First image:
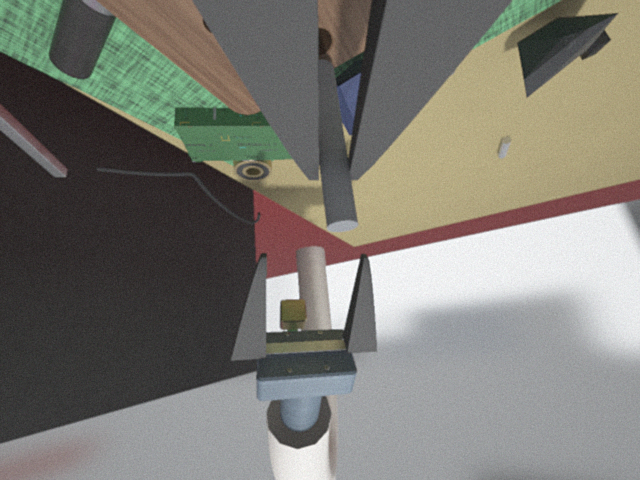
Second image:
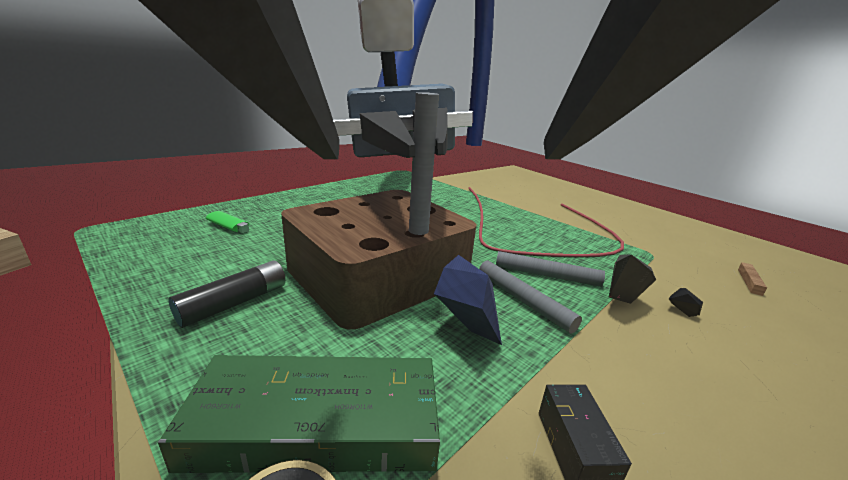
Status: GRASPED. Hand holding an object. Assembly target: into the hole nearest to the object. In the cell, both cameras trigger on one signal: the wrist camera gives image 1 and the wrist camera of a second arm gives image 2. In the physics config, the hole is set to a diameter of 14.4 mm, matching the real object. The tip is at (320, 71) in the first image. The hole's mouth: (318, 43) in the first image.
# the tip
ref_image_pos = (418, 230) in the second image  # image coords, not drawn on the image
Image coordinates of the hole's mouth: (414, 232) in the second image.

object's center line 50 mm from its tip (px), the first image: (332, 150)
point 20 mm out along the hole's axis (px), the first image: (322, 73)
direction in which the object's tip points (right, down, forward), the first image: [-0.11, -0.95, 0.30]
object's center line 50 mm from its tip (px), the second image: (423, 159)
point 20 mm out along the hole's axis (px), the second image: (416, 207)
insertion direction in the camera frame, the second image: [-0.06, 0.90, 0.43]
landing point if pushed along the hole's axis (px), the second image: (418, 239)
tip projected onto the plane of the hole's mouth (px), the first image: (319, 62)
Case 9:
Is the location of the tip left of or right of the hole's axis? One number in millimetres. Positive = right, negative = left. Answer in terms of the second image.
2.7
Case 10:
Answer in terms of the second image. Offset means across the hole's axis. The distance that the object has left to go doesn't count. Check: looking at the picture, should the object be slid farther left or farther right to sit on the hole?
Farther left
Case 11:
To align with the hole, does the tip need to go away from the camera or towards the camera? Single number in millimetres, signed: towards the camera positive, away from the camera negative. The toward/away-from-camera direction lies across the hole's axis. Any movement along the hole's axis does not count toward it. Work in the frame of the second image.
-10.3
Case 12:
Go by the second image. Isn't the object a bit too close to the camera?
Yes
